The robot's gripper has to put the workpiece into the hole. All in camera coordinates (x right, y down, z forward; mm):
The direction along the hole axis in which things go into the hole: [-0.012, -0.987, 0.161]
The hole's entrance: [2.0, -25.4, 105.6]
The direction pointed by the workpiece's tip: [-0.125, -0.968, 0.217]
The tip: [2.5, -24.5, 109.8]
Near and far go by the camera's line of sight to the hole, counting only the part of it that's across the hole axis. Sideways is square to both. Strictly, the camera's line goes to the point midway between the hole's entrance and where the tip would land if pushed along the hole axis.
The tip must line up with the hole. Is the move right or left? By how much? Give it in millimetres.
left, 0.4 mm
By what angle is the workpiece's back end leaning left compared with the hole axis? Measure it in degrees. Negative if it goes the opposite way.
-7
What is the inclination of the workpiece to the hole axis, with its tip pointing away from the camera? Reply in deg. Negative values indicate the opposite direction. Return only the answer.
3
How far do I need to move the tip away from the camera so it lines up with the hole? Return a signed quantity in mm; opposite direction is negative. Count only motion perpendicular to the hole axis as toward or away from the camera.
-4.3
